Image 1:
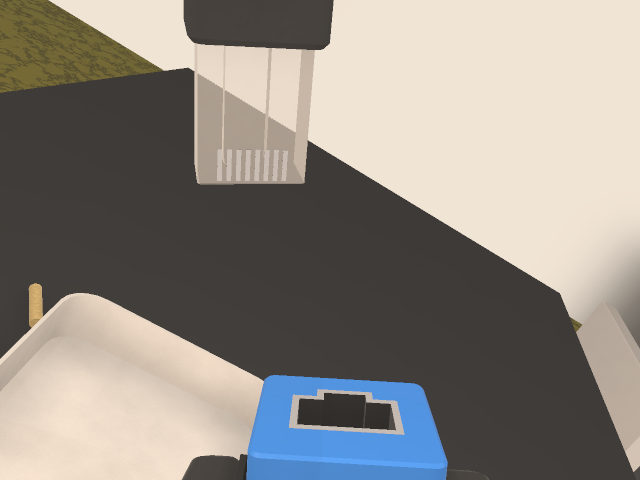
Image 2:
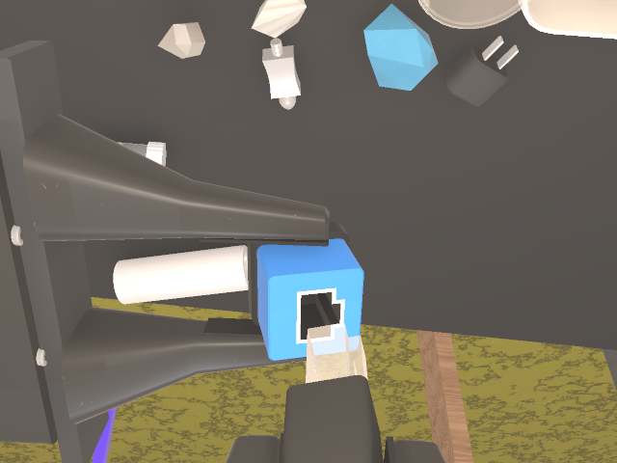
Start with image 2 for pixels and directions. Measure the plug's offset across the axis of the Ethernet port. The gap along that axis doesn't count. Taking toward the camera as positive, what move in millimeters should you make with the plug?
-14.0 mm
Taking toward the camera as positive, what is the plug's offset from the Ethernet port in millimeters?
14.0 mm
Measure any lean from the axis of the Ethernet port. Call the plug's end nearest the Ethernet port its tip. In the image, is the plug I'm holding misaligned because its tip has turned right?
Yes
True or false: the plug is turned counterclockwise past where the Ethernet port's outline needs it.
True
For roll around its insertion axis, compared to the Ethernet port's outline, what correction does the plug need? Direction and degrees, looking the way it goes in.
Clockwise 14°
